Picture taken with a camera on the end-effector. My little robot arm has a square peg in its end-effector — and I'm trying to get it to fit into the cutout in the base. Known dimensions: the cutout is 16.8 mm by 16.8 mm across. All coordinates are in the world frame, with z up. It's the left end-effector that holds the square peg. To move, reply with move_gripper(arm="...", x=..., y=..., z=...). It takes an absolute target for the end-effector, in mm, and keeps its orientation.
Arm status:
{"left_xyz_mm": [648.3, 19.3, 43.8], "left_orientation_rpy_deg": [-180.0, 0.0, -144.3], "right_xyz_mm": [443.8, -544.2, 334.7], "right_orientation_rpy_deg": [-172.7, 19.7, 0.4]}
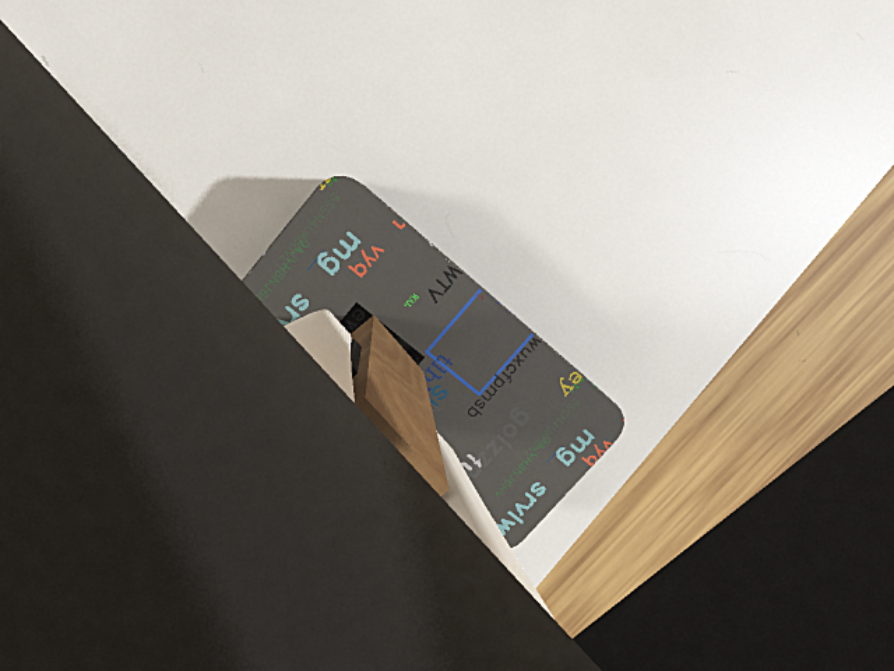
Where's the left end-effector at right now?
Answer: [648.3, 19.3, 43.8]
